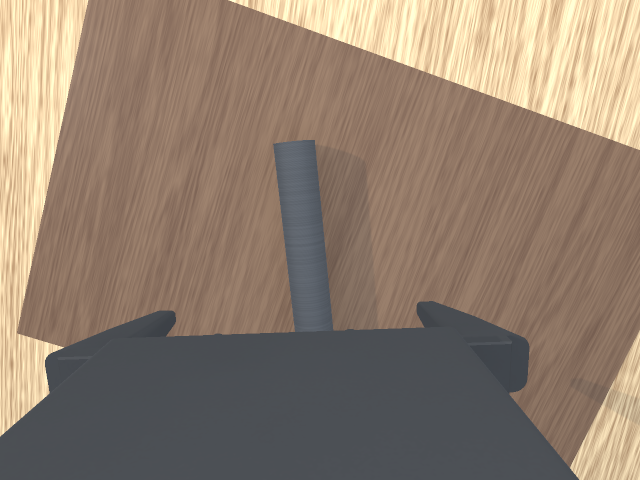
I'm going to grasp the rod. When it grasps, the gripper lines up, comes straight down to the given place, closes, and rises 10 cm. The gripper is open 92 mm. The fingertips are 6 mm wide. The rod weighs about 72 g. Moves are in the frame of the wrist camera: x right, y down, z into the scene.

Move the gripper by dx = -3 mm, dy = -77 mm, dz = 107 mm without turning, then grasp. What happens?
It's held firmly, and lifts cleanly.
